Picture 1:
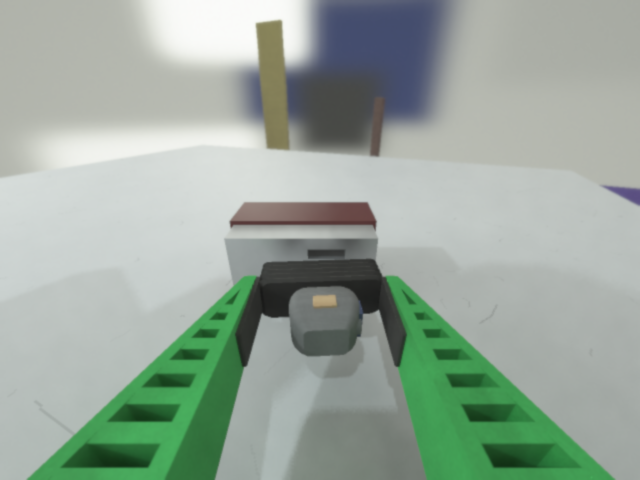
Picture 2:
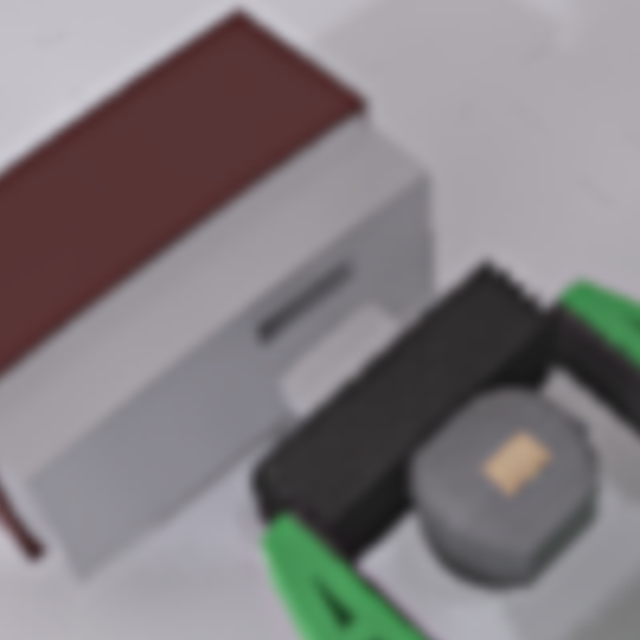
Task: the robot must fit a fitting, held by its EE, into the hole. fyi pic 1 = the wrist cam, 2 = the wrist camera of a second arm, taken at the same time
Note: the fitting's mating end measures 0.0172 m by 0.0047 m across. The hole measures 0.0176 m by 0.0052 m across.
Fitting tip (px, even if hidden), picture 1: x=318, y=264
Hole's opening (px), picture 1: x=326, y=254
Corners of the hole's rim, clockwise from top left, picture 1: x=307, y=249, x=345, y=249, x=345, y=259, x=307, y=259
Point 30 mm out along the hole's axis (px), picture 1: x=328, y=296
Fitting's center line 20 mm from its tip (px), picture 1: x=321, y=294
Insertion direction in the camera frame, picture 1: [0.00, -0.47, 0.88]
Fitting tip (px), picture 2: x=324, y=350
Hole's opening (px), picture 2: x=308, y=300
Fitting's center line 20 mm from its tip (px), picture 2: x=433, y=434
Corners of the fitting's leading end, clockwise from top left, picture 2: x=279, y=379, x=366, y=303, x=368, y=323, x=283, y=397
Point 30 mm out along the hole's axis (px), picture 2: x=460, y=432
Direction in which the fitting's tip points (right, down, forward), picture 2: [-0.73, -0.63, 0.27]
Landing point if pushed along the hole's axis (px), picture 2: x=289, y=319
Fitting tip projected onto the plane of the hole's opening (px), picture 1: x=319, y=256
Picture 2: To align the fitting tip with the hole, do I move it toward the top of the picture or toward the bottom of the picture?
Up
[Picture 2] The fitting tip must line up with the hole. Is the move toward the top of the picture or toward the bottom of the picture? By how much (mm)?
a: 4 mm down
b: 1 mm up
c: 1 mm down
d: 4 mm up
d
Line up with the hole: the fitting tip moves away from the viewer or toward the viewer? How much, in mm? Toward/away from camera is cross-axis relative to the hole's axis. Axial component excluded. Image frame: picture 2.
0 mm
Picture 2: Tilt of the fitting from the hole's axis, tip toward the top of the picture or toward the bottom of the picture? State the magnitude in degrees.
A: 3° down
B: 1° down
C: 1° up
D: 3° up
A
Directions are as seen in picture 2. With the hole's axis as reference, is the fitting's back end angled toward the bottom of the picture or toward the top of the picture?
Up
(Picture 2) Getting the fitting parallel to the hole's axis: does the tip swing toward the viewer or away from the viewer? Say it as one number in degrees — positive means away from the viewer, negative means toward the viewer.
1
